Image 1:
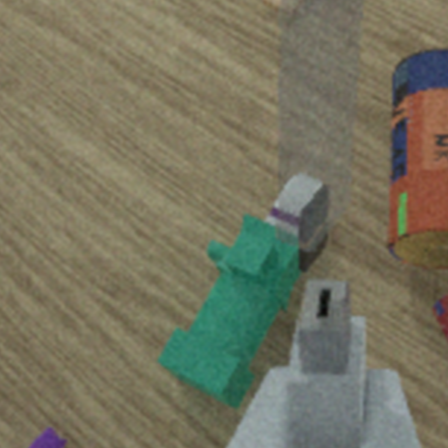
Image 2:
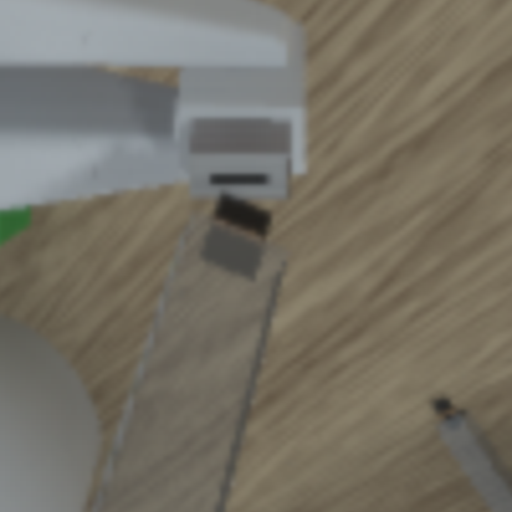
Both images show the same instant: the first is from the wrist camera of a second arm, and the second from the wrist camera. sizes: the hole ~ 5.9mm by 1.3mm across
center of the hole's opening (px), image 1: (324, 302)
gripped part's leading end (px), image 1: (312, 258)
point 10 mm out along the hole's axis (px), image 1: (319, 229)
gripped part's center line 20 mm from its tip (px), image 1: (318, 112)
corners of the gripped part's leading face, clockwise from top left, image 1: (320, 243), (326, 245), (305, 274), (298, 271)
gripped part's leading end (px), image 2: (245, 204)
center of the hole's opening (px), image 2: (240, 178)
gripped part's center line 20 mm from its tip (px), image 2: (202, 356)
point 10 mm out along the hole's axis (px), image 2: (238, 240)
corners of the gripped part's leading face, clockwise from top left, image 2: (221, 190), (273, 212), (270, 218), (218, 196)
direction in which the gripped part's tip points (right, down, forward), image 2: [0.20, -0.61, 0.77]
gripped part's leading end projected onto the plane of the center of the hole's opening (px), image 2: (246, 170)
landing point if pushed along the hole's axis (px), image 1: (315, 299)
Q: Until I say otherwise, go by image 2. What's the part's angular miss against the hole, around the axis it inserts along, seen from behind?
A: 21.6 degrees clockwise
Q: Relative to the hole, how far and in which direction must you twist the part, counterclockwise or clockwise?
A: Twist it 21.6° counterclockwise.
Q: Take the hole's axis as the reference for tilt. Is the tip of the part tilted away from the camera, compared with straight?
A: No
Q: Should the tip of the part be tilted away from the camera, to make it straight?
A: Yes
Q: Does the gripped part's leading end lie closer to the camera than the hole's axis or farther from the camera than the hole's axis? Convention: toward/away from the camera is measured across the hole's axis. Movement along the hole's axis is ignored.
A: closer
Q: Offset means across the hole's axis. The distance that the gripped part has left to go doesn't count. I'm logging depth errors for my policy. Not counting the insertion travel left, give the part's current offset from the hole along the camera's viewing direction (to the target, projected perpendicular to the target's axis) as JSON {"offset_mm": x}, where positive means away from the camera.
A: {"offset_mm": -1.1}
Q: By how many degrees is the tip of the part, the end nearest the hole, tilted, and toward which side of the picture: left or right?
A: 9.7° to the right
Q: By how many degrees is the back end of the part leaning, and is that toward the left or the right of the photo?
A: 9.7°, toward the left.
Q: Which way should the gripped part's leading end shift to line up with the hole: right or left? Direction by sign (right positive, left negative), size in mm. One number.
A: -0.6
